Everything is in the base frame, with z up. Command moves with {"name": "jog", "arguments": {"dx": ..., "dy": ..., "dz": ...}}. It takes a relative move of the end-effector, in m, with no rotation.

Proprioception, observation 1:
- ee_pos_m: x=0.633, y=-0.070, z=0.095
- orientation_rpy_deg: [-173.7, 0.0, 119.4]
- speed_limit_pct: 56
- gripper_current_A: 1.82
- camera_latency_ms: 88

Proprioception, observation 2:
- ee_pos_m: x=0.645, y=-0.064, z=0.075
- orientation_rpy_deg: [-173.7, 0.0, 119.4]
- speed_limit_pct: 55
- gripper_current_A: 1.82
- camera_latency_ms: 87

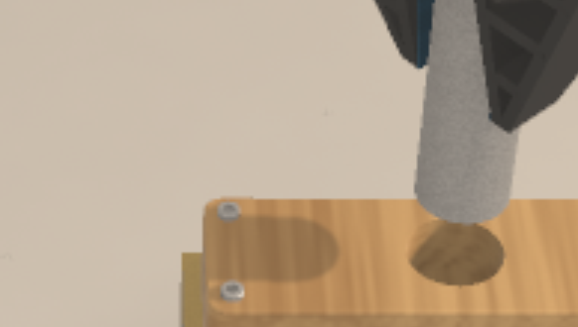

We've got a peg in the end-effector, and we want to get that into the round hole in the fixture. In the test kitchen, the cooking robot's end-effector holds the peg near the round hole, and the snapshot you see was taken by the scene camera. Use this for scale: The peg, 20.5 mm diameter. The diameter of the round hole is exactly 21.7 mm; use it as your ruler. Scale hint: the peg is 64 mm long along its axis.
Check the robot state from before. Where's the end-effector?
x=0.645, y=-0.064, z=0.075

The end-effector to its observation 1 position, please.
{"name": "jog", "arguments": {"dx": -0.012, "dy": -0.006, "dz": 0.020}}

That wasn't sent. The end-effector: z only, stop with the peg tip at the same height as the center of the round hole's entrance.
{"name": "jog", "arguments": {"dx": 0.000, "dy": 0.000, "dz": -0.018}}
